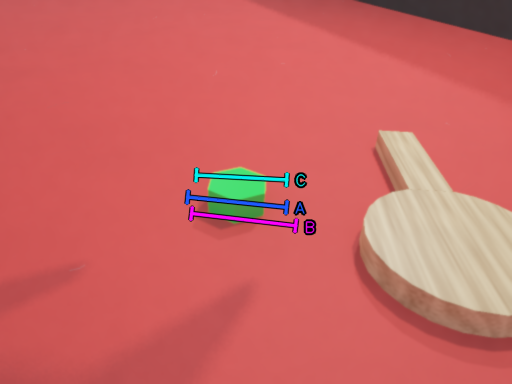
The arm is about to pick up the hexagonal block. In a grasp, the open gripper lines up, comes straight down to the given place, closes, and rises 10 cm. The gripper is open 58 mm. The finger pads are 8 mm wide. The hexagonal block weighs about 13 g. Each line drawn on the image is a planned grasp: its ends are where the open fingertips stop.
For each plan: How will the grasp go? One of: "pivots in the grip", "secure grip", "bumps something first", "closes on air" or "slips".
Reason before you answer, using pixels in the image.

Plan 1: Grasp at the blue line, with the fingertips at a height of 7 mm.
Open fingertips: (187, 197) and (286, 207)
Way in: clear.
The fingers overlap it by 9 mm from their tips.
Width at the pads: 32 mm
Once gripped, the pads press on it head-on.
Weight: about 13 g
Center of mass: (237, 194), 7 mm horizontally from the middle of where it's gripped
The pads can hold that.
Answer: secure grip
